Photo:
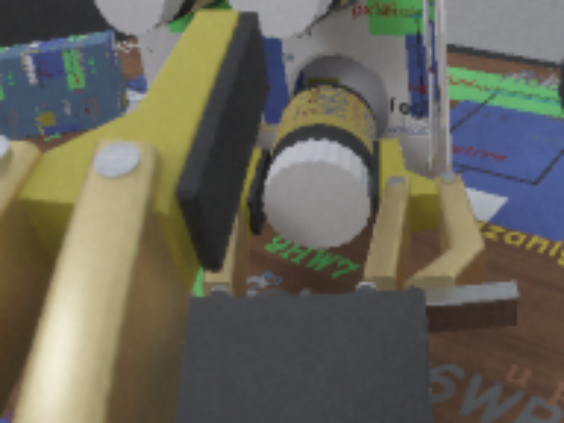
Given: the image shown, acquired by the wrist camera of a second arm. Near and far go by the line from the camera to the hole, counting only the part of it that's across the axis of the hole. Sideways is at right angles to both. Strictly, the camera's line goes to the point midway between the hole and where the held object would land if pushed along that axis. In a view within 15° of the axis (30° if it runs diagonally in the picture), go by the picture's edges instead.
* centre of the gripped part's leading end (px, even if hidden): [328, 122]
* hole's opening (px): [338, 105]
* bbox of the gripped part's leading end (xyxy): [288, 84, 369, 157]
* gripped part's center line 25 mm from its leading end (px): [323, 155]
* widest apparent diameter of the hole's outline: 104 px
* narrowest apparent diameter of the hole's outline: 87 px
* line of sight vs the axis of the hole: 33°
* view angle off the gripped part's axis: 28°
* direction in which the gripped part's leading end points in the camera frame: [0.07, -0.38, 0.92]
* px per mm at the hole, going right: 2.6
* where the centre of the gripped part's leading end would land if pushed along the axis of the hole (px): [336, 112]
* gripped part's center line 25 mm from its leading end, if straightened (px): [300, 153]
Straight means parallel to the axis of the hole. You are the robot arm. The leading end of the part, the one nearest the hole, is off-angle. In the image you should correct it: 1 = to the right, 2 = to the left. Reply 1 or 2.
1
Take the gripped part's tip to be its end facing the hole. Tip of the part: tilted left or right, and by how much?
Left by 15°
